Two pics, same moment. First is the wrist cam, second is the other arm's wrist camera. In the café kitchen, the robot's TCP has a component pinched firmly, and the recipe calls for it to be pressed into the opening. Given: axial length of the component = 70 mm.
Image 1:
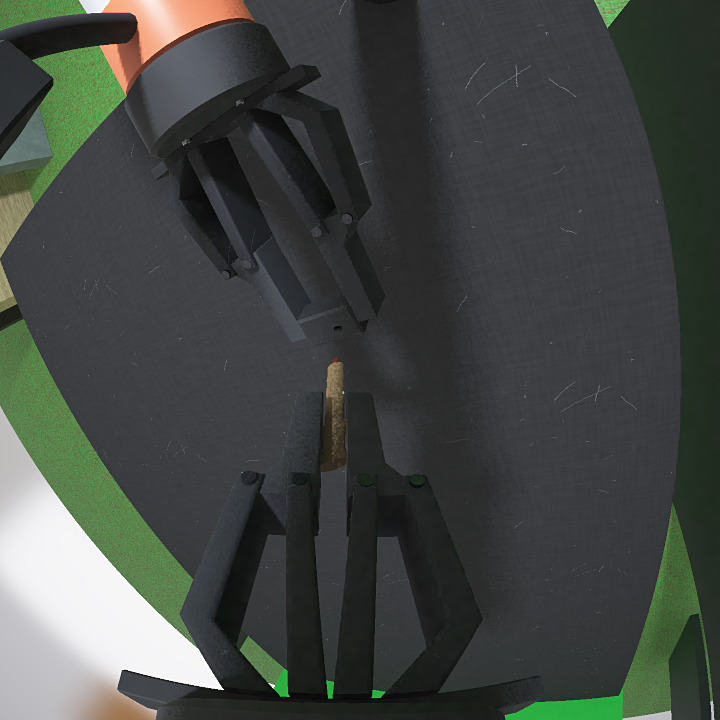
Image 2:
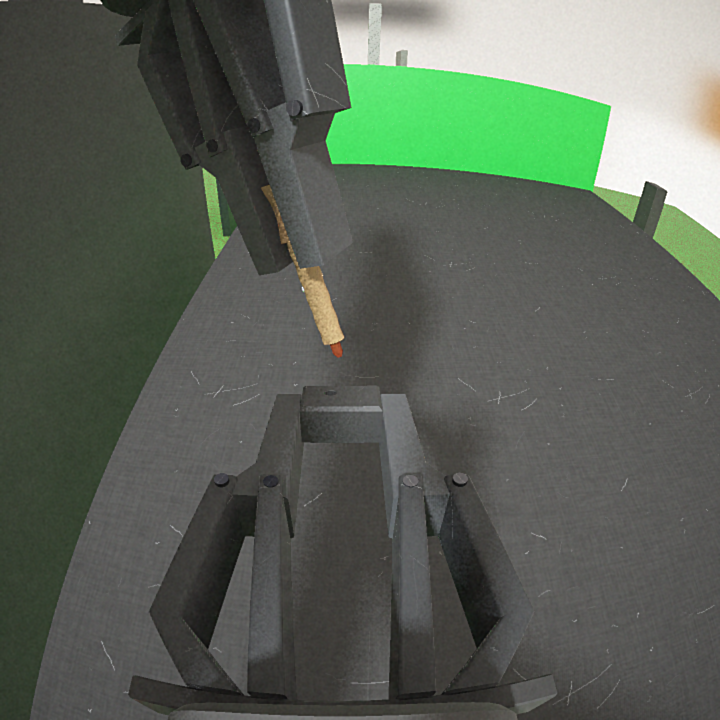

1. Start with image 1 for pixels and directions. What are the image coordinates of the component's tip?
(336, 359)
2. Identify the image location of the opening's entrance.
(338, 328)
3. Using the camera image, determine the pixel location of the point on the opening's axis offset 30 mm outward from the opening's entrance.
(320, 369)
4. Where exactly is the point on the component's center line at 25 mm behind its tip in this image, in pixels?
(335, 389)
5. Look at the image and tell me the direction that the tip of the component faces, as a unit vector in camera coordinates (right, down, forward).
[-0.03, -0.50, 0.86]
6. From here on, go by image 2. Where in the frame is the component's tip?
(339, 356)
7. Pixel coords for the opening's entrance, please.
(330, 392)
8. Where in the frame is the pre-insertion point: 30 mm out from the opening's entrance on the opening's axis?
(329, 319)
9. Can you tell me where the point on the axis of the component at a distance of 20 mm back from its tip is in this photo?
(323, 311)
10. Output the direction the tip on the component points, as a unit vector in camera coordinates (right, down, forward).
[0.28, 0.83, 0.47]
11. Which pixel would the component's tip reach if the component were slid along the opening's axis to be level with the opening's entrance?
(339, 380)
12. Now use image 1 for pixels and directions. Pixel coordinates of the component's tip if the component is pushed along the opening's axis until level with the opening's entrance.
(341, 345)
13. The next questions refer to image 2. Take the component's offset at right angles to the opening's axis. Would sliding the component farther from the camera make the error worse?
Yes
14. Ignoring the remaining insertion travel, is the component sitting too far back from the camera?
Yes.
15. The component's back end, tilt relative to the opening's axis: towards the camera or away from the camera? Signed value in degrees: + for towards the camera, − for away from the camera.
+2
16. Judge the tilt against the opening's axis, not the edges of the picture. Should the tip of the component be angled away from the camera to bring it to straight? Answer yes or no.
no
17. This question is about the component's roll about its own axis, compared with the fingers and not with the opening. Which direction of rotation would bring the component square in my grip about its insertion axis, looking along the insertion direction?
Clockwise
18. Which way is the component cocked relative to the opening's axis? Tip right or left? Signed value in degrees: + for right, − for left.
+17
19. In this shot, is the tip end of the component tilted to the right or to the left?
It's tilted to the right.
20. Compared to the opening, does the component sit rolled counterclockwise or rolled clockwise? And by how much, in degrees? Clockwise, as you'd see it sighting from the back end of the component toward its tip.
Hard to tell from this view: somewhere between 21° clockwise and 10° counterclockwise. I'd look again from closer, or from another side.
